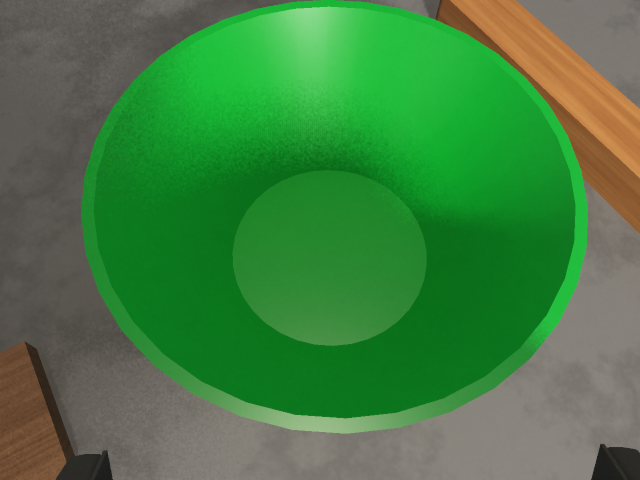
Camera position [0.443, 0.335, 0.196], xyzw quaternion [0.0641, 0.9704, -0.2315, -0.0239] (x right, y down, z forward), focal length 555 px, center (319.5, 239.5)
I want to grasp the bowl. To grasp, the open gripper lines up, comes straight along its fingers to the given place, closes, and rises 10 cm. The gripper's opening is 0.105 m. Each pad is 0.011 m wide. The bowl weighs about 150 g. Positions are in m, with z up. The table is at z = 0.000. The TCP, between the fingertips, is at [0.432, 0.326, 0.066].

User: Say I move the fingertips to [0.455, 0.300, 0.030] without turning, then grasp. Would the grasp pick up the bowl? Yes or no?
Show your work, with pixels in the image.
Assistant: Open fingertips: [74, 396] and [432, 392]
Their height above the table: 0.030 m
Way in: clear.
The fingers overlap it by 0.012 m from their tips.
They only catch its edge, so the first finger pushes it aside.
Answer: No

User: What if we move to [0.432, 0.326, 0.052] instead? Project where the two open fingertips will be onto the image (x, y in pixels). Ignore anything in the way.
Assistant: [130, 475] and [567, 469]

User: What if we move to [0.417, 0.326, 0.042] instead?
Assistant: [202, 469] and [608, 463]

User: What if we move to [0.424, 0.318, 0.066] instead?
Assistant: [150, 425] and [616, 419]
